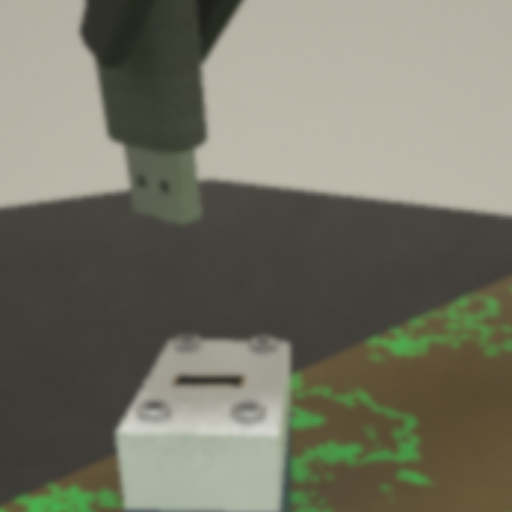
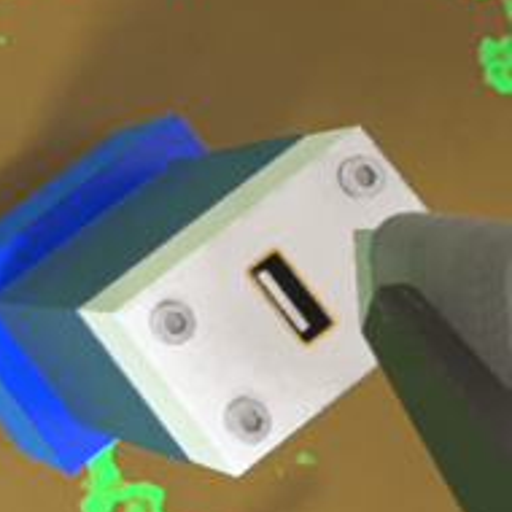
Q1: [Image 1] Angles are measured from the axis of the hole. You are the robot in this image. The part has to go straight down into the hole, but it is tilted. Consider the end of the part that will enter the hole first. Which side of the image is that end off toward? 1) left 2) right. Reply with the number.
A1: 2
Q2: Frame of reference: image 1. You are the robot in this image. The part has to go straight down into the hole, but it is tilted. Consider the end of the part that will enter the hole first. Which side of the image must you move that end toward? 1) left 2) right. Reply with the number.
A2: 1
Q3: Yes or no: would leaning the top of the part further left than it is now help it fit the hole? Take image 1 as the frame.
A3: no
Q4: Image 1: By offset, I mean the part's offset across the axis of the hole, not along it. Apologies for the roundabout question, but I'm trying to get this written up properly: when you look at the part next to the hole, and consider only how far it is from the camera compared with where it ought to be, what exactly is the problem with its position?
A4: It's too close to the camera
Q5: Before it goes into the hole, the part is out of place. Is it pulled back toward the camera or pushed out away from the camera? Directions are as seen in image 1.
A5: Pulled back
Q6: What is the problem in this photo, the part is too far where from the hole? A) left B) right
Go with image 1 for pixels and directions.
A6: A
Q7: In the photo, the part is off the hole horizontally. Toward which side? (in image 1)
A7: The left side
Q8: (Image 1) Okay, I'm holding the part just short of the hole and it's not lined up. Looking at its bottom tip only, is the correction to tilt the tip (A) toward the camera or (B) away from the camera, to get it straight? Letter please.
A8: A
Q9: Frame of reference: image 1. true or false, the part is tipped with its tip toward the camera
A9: false
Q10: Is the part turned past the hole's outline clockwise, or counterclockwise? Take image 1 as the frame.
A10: clockwise
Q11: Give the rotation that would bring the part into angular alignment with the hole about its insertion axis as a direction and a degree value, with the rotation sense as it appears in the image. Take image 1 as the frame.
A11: anticlockwise 34.5 deg
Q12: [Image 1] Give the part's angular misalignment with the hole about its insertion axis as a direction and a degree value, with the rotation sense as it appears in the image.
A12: clockwise 34.5 deg
